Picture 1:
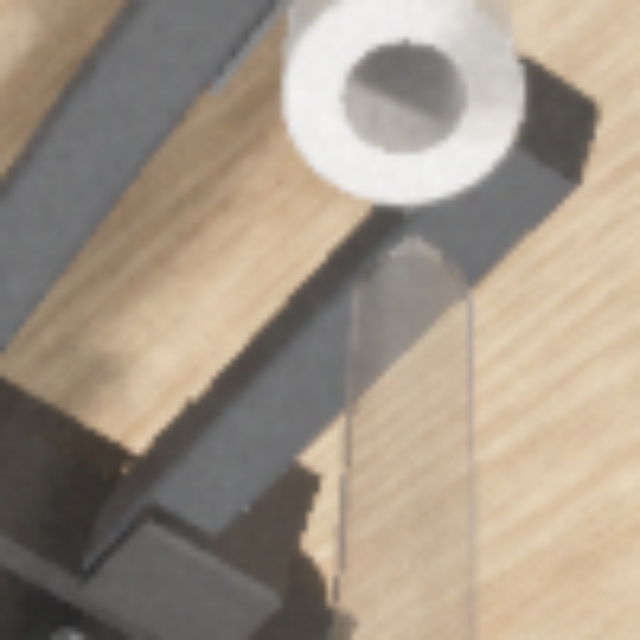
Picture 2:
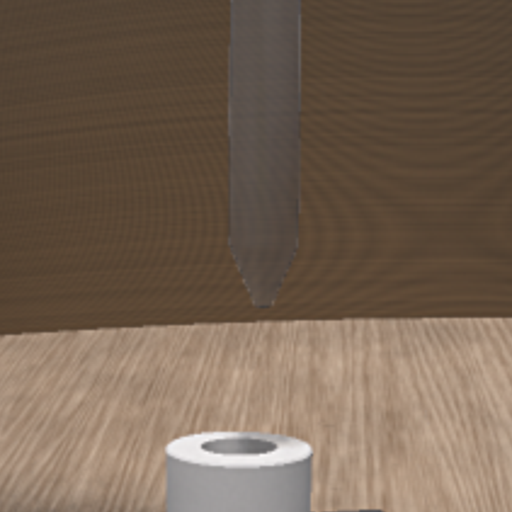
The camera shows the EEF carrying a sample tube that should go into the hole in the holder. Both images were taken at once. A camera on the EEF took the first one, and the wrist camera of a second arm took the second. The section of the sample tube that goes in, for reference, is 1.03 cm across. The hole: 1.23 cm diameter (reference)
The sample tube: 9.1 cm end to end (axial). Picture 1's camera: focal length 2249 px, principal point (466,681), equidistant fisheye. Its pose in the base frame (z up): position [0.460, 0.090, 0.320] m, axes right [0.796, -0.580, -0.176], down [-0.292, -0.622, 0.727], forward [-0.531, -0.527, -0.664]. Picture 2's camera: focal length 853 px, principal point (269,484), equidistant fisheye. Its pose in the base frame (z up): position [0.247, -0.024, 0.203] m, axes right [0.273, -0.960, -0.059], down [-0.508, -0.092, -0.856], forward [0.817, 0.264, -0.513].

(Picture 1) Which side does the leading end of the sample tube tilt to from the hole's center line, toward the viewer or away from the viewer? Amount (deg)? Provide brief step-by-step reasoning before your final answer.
If it were straight, the sample tube would be seen about 27° from end-on
It's seen about 29° from end-on
Its back end leans 29 - 27 = 2° away from the viewer, so its leading end points toward the viewer
Answer: 2° toward

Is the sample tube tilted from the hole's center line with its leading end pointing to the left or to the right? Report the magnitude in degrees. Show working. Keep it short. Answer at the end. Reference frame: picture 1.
Leading end at (413,251)
50 mm back along its center line: (405,598)
If it were straight, that would be at (436,575)
The difference has a component of 32.3 px to the left
At about 14.1 px/mm, that's 32.3 / 14.1 = 2.3 mm
Its back end leans asin(2.3 / 50) = 3° that way, so its leading end points to the right
Answer: 3° right

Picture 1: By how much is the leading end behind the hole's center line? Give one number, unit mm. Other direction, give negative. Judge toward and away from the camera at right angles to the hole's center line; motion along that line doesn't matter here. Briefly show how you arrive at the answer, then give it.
Picture 1: leading end at (413,251), hole at (404,98)
Picture 2: leading end at (263,306), hole at (239,446)
Let g be the gap along the axis, d the offset away from picture 1's camera, and s the offset to the right in picture 1
s ≈ -0.1 mm
In picture 1 it looks 13.8 mm out along the axis: 0.4 g + 0.92 d = 13.8
In picture 2 it looks 20.9 mm out along the axis: 0.97 g - 0.17 d + 0.14 s = 20.9
Solving: g = 22.5 mm, d = 5.2 mm
Answer: 5.2

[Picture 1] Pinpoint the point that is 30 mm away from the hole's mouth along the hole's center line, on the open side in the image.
(413,236)

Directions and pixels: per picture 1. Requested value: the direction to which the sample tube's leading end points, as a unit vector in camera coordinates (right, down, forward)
[-0.01, -0.65, 0.76]

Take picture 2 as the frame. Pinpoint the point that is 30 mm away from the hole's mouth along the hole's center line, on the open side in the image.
(241,255)

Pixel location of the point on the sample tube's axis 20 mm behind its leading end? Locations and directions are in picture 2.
(264,172)

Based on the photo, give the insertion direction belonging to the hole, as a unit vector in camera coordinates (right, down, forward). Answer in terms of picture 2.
[-0.02, 0.96, 0.27]

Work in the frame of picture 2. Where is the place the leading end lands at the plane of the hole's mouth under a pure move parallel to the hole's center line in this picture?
(260,452)

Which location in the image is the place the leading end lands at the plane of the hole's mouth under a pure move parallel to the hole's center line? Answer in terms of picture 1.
(406,147)
